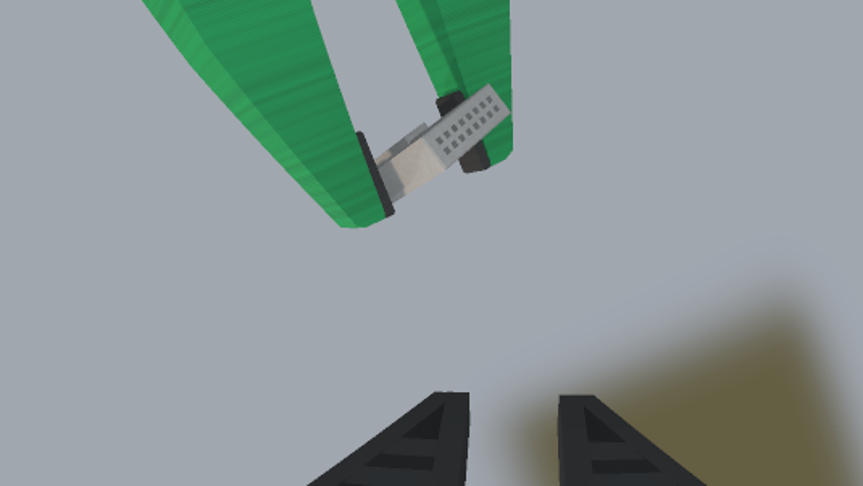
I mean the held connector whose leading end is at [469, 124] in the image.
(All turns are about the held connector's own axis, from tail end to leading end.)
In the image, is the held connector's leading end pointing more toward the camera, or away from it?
Toward

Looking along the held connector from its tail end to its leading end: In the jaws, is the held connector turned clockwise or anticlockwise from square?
Clockwise
